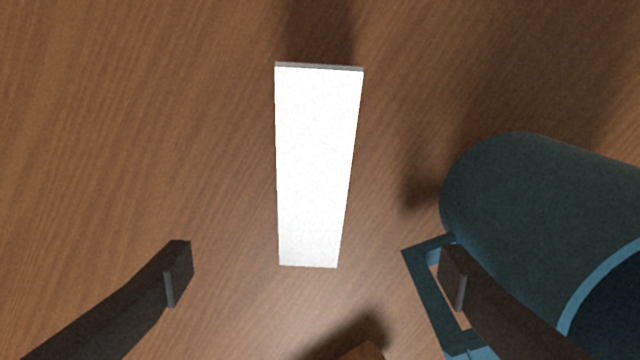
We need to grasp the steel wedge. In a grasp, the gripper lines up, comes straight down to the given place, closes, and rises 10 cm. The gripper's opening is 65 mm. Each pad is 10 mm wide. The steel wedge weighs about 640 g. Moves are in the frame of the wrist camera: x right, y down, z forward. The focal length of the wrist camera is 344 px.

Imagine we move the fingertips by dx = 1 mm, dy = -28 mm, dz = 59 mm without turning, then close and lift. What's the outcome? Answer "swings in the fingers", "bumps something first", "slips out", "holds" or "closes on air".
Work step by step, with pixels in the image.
Open fingertips: (244, 162) and (393, 164)
Their height above the table: 32 mm
Way in: clear.
Between the pads: nothing. They close 3 mm short of it.
Answer: closes on air
